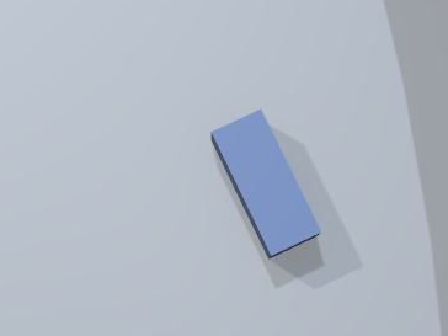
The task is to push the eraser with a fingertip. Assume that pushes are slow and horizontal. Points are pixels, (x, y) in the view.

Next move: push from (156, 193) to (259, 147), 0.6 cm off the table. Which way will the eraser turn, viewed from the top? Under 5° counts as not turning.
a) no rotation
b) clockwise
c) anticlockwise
b
